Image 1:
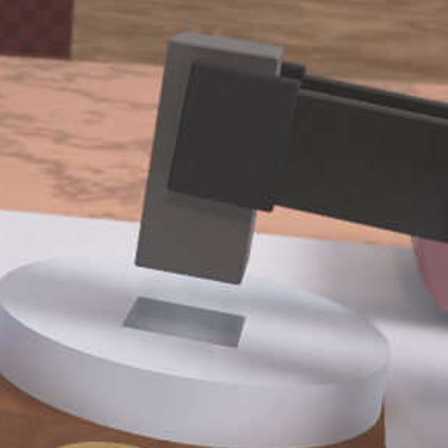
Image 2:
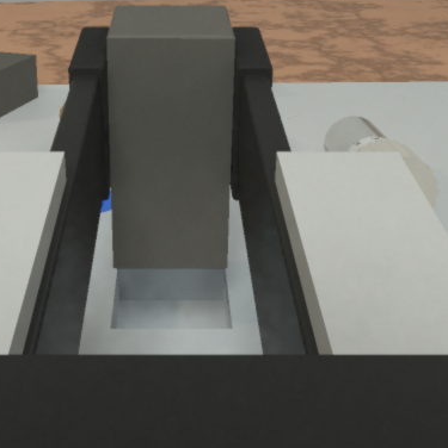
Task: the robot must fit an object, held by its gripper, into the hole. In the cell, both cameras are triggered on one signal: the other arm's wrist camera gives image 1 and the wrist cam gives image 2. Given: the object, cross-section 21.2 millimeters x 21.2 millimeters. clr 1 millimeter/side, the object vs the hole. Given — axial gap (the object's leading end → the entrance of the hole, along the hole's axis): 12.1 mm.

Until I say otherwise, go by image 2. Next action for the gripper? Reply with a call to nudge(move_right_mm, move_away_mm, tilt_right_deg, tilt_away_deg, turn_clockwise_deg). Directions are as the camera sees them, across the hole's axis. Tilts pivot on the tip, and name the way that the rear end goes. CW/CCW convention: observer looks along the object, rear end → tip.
nudge(0.2, -0.3, 0, 0, 0)
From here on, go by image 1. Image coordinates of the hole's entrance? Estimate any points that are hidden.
(185, 321)
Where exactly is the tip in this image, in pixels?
(193, 263)
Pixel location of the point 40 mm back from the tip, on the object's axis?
(223, 69)
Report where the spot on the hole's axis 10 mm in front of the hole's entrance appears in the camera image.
(193, 274)
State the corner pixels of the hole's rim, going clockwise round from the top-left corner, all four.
(138, 296), (246, 316), (236, 348), (120, 326)
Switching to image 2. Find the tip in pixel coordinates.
(170, 240)
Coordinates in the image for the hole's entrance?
(171, 292)
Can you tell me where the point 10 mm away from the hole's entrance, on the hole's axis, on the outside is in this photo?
(171, 250)
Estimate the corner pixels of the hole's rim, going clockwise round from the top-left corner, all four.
(118, 261), (224, 261), (232, 328), (110, 328)
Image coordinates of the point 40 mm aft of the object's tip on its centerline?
(170, 47)
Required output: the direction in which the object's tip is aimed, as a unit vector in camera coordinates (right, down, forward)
[0.00, 0.94, 0.35]
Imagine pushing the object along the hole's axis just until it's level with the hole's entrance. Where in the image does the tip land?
(170, 291)
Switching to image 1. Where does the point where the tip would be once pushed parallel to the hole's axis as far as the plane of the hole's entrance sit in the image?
(183, 321)
